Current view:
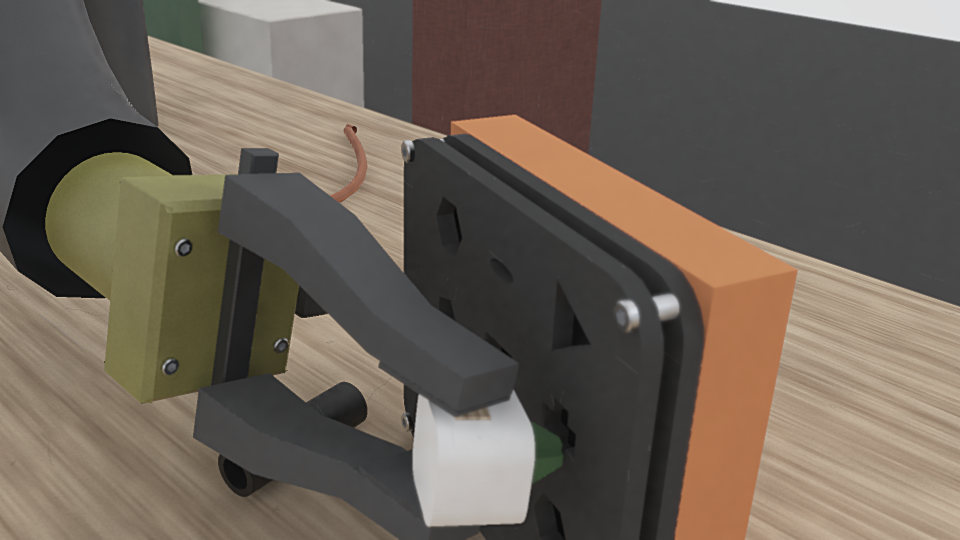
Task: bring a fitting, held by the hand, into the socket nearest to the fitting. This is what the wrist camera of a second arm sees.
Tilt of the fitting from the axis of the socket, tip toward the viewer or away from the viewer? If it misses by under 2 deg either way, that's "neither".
Toward
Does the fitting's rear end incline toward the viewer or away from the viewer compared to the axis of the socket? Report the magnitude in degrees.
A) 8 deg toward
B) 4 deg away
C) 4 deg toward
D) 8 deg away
D
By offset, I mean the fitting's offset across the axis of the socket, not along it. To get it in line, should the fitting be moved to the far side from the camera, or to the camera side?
To the far side from the camera, 6 mm.
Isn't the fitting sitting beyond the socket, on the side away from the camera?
No
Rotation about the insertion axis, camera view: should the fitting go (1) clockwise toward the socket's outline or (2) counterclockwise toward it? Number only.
1
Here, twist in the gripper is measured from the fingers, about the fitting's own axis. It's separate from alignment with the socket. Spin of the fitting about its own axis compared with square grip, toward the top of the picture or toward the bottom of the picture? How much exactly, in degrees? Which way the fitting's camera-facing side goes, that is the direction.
Down, 1 deg
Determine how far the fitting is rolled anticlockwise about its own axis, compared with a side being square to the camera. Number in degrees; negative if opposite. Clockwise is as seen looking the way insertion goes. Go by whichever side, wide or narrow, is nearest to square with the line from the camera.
-32
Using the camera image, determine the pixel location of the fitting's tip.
(558, 452)
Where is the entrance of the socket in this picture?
(557, 430)
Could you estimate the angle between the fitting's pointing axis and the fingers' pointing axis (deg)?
56 deg
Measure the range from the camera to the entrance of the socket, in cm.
22.4 cm
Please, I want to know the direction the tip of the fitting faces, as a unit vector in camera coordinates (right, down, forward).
[0.97, 0.03, 0.24]
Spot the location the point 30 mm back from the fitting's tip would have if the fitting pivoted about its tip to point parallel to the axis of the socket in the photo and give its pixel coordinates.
(436, 487)
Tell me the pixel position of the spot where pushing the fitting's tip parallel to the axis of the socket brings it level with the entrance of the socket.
(574, 448)
